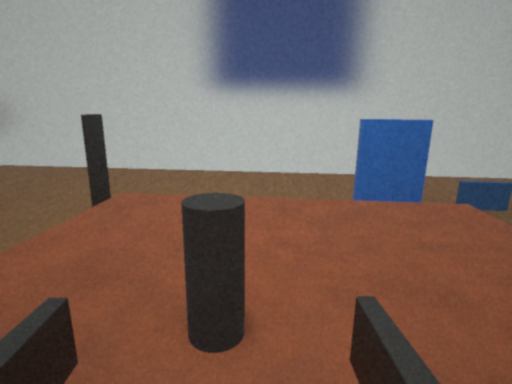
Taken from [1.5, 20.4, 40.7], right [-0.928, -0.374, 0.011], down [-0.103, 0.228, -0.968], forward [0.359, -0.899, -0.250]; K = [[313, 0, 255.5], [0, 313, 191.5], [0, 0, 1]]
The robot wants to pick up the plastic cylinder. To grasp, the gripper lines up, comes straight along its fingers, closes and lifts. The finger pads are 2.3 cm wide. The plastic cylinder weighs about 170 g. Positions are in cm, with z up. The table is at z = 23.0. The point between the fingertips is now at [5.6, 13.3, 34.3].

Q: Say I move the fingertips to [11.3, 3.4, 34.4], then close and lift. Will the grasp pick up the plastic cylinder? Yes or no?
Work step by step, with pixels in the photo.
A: Open fingertips: [147, 211] and [276, 212]
Their height above the table: 11.4 cm
Way in: clear.
Between the pads: nothing. They close 0.5 cm short of it.
Answer: No
